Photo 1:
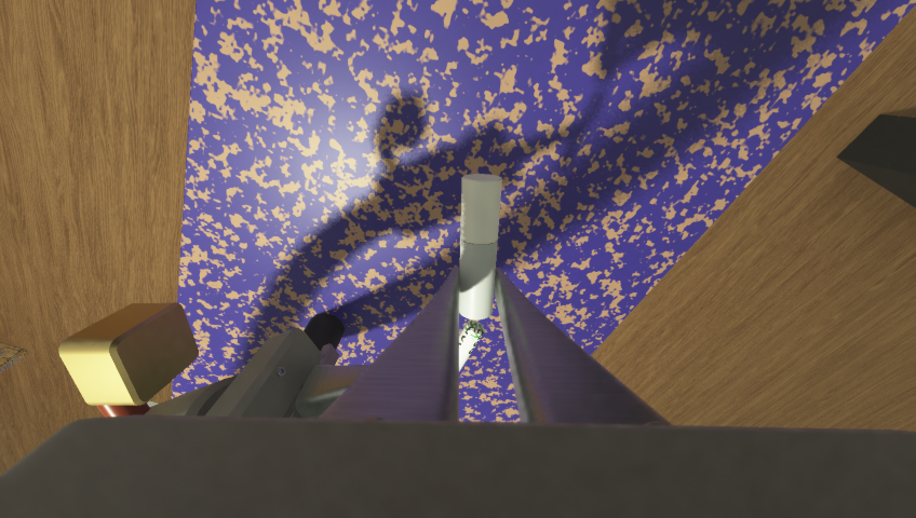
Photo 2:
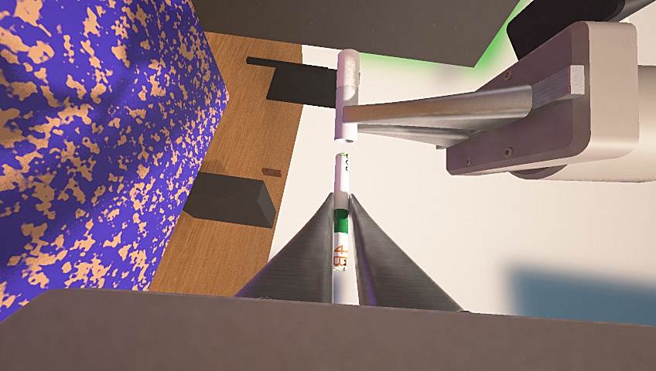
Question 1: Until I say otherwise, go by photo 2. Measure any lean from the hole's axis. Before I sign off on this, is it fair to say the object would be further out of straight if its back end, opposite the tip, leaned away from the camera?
No

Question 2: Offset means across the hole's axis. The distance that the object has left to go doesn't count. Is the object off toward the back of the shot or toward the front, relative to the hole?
Toward the back

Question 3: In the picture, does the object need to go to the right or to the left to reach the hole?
It needs to go to the right.
